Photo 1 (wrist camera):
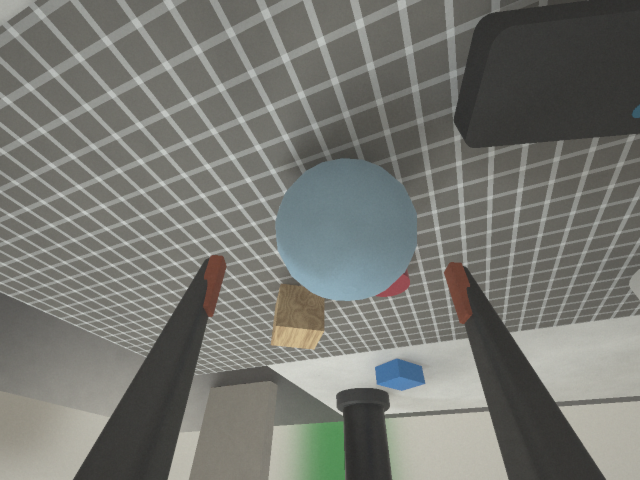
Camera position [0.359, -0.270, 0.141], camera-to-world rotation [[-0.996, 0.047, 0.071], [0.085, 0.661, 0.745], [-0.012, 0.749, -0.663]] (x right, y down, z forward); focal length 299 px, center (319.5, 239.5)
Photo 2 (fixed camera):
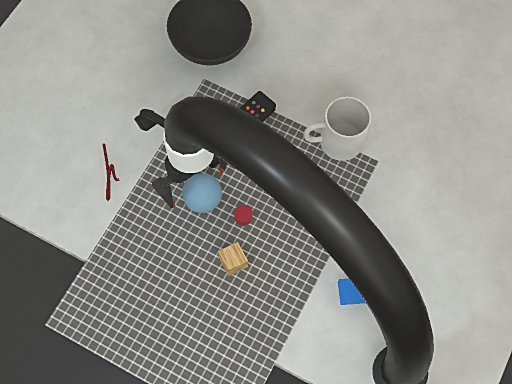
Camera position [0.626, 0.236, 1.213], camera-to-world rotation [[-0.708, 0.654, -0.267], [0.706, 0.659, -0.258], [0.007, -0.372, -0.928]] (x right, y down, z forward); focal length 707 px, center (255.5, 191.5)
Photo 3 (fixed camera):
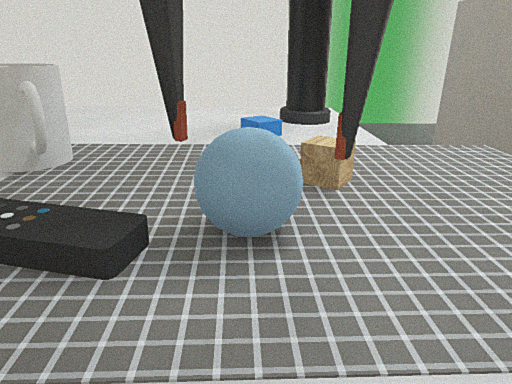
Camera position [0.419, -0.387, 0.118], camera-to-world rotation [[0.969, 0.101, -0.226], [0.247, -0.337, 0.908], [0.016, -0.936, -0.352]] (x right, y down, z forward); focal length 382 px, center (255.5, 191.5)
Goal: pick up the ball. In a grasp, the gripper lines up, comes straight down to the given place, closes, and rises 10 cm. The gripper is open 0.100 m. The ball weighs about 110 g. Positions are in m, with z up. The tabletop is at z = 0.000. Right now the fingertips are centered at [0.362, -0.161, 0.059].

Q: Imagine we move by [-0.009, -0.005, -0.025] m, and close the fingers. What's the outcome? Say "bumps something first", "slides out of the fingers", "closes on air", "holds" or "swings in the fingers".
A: holds
